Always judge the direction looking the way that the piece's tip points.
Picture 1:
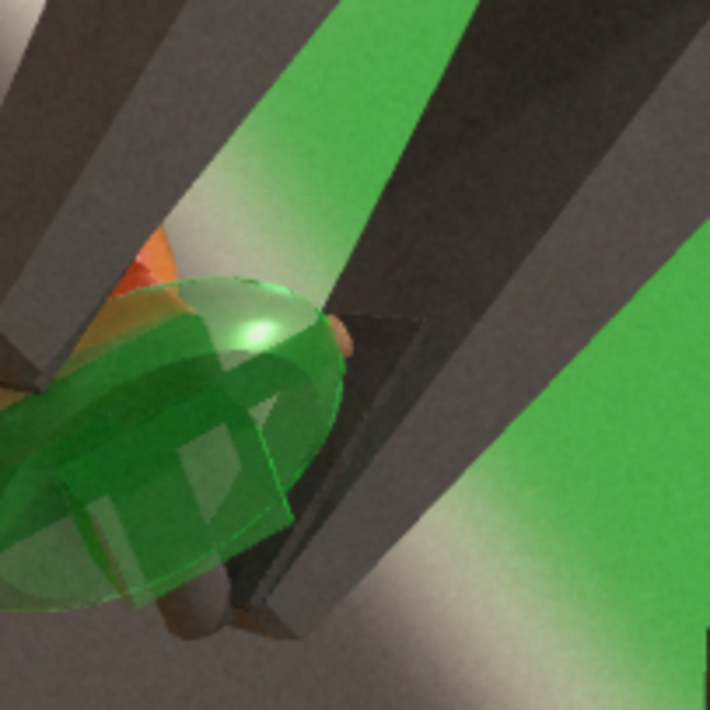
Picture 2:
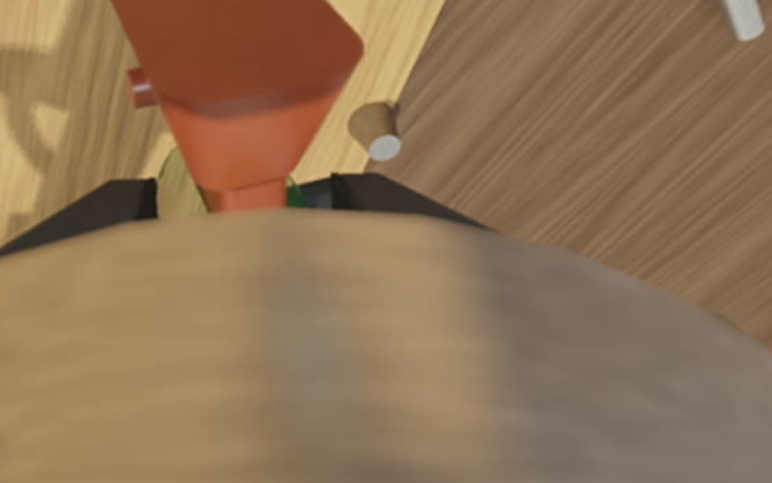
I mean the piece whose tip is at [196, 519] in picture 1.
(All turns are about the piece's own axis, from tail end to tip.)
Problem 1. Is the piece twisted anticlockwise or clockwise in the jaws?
Anticlockwise
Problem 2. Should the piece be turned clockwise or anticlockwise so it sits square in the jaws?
Clockwise
